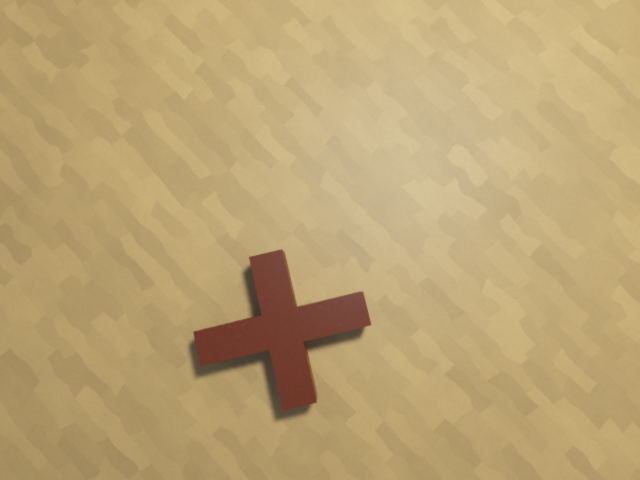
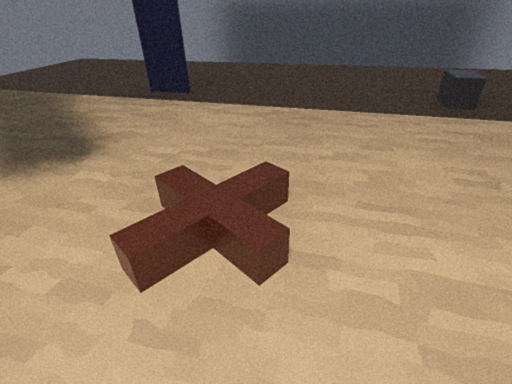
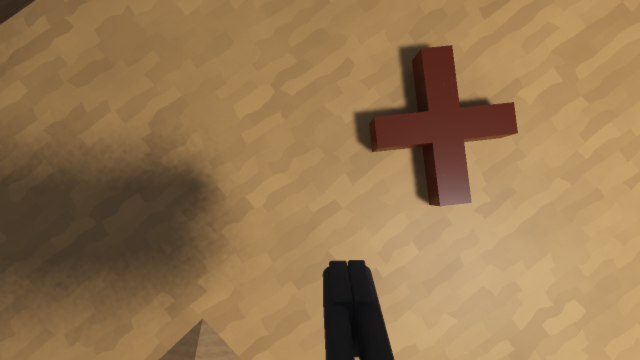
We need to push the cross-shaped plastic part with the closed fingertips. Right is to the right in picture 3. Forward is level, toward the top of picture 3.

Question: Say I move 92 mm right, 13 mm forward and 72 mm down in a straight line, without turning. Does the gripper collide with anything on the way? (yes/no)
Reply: no
